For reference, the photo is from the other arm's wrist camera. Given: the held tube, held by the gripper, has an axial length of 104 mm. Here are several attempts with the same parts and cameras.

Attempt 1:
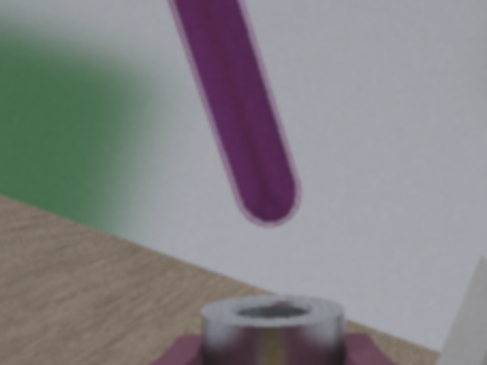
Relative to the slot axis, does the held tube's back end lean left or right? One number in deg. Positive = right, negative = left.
-17.2
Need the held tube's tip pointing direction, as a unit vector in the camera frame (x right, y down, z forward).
[0.31, 0.90, 0.31]

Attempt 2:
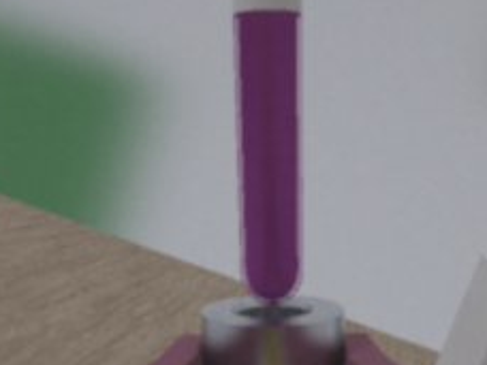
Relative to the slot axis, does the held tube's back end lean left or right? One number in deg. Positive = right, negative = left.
0.0
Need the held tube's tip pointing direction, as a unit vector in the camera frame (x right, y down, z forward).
[0.01, 0.96, 0.29]

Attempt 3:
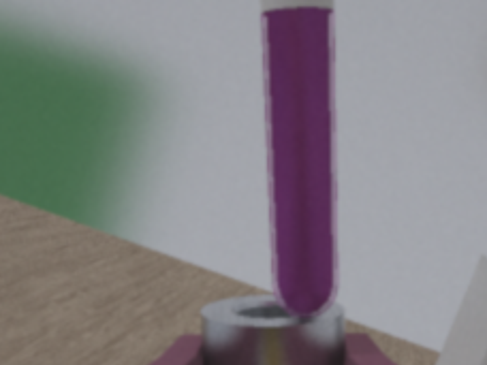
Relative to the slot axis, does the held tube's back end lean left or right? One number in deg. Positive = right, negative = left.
-1.4
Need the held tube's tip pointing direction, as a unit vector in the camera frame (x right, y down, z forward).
[0.04, 0.95, 0.30]

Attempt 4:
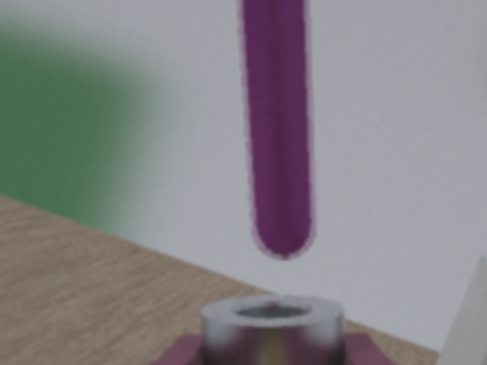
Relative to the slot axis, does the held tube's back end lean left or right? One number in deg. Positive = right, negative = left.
-2.0
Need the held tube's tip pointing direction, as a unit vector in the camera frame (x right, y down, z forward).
[0.05, 0.92, 0.38]

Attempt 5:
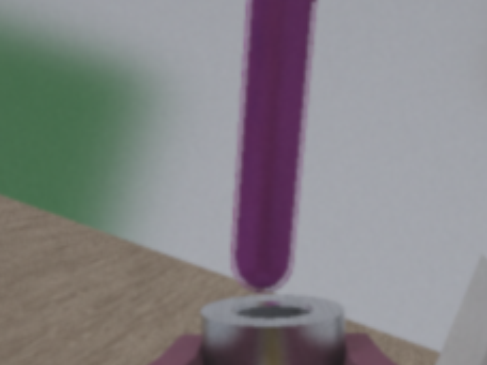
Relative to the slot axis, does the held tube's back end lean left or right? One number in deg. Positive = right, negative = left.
5.5
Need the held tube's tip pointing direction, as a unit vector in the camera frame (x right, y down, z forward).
[-0.08, 0.95, 0.30]
